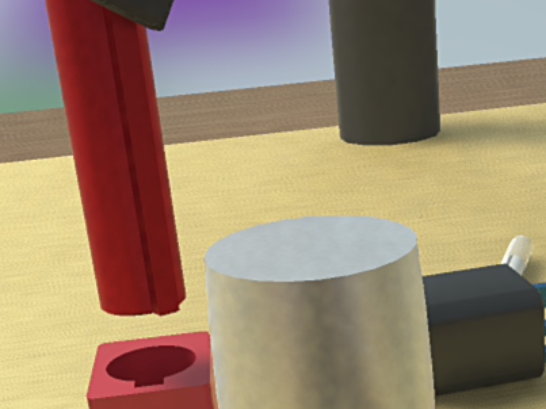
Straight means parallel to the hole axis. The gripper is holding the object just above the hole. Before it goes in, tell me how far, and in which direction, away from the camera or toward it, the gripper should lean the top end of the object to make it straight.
2.7 degrees, toward the camera
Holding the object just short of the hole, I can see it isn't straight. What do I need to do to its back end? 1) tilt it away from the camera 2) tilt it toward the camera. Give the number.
2
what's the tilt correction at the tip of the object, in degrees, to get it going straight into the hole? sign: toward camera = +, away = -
-2.7°
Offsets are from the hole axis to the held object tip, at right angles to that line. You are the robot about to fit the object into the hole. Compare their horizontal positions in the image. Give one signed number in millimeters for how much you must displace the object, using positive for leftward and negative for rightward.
+0.7 mm
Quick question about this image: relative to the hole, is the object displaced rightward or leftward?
It's displaced rightward.
